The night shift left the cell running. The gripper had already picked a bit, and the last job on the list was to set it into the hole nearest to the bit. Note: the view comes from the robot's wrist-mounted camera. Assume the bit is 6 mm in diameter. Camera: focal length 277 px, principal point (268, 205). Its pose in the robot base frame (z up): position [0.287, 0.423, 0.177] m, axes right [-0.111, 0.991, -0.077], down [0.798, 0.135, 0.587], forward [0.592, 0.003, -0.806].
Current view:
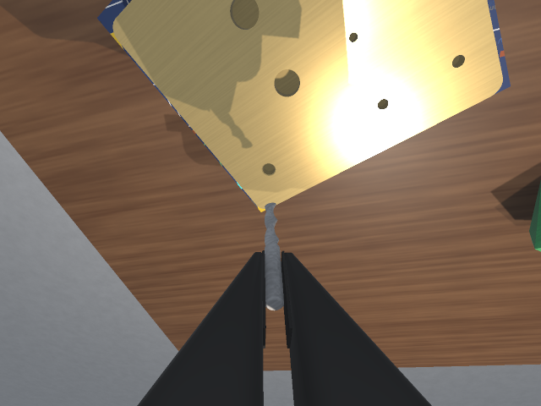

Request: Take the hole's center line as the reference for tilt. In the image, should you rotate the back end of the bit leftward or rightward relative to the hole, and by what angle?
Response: Leftward, 4.3°
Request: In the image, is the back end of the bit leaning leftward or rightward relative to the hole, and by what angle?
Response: Rightward, 4.3°
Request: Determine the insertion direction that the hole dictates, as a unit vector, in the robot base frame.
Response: [0.00, 0.00, -1.00]
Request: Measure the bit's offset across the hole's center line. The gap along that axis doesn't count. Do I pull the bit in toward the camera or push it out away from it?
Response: Push it out away from the camera, 2.5 mm.
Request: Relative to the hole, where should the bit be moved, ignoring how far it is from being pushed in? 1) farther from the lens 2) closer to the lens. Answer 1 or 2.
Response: 1
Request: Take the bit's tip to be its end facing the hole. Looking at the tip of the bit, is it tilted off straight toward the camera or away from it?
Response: Away
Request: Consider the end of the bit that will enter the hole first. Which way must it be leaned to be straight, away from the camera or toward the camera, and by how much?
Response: Toward the camera, 7.3°
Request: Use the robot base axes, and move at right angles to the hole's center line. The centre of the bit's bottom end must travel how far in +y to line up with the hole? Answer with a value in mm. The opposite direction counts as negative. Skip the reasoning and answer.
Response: -3.7
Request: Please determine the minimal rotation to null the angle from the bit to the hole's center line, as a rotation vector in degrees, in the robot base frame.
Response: [4, 7, 0]
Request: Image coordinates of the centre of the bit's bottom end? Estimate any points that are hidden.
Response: (270, 205)
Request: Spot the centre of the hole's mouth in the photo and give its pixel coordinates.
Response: (268, 169)
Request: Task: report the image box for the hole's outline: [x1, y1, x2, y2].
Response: [262, 164, 274, 175]
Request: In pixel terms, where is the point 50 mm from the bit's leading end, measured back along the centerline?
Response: (273, 276)
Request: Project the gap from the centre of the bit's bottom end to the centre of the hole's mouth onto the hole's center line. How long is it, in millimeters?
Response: 40.4 mm
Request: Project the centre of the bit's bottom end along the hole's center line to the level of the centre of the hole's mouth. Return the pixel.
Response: (275, 166)
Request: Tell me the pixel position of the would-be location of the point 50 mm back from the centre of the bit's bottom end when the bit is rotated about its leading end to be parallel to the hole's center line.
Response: (260, 287)
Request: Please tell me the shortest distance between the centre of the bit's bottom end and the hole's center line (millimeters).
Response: 4.4 mm
